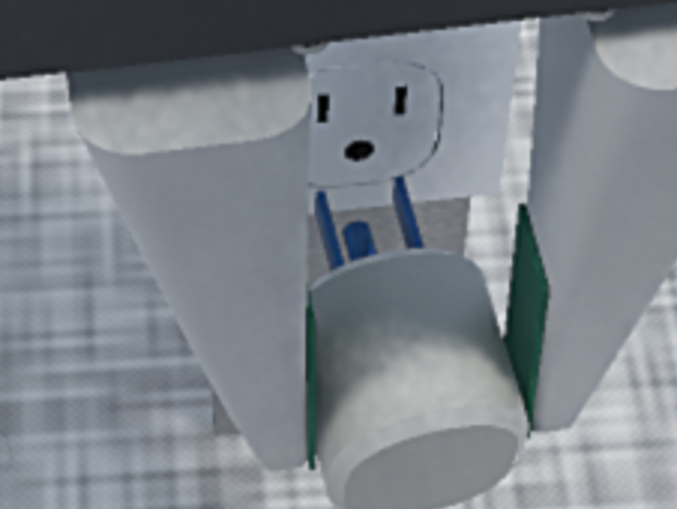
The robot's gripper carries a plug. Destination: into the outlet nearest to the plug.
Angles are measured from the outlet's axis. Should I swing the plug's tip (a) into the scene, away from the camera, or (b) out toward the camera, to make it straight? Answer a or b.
a
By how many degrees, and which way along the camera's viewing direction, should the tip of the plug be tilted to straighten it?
11.0° away from the camera
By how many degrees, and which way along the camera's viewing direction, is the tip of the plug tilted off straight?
11.0° toward the camera
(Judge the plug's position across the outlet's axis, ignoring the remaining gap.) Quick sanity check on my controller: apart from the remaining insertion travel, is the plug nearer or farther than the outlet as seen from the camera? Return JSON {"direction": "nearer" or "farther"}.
{"direction": "farther"}
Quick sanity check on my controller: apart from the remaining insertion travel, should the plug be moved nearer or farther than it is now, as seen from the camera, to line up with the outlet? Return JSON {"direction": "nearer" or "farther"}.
{"direction": "nearer"}
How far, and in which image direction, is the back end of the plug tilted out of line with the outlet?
2.3° to the right
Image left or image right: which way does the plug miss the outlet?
Image left
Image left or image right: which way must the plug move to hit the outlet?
Image right
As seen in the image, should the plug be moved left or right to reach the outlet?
Right
